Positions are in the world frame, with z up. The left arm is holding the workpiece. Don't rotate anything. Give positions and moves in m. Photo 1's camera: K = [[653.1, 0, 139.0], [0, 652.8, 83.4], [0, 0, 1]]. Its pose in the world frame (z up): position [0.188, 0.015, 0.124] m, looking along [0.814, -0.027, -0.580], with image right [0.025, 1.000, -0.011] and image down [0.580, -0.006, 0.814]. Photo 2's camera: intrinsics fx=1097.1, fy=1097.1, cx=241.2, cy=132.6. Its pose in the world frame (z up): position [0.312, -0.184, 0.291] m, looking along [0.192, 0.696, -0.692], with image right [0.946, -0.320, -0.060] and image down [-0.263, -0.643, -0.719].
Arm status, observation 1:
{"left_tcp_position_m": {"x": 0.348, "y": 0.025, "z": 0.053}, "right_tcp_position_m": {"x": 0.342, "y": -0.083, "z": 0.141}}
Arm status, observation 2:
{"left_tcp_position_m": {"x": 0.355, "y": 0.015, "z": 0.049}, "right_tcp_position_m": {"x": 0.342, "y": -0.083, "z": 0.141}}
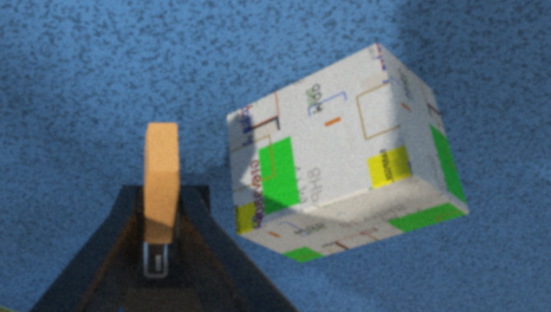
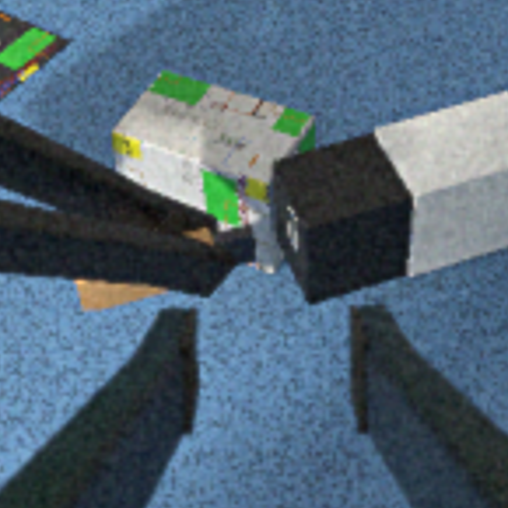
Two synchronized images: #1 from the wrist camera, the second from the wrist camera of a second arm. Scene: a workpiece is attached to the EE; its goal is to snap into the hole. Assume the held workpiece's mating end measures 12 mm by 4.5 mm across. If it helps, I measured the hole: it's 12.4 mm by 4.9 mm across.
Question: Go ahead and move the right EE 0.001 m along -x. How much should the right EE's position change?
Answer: {"x": -0.001, "y": 0.000, "z": 0.000}
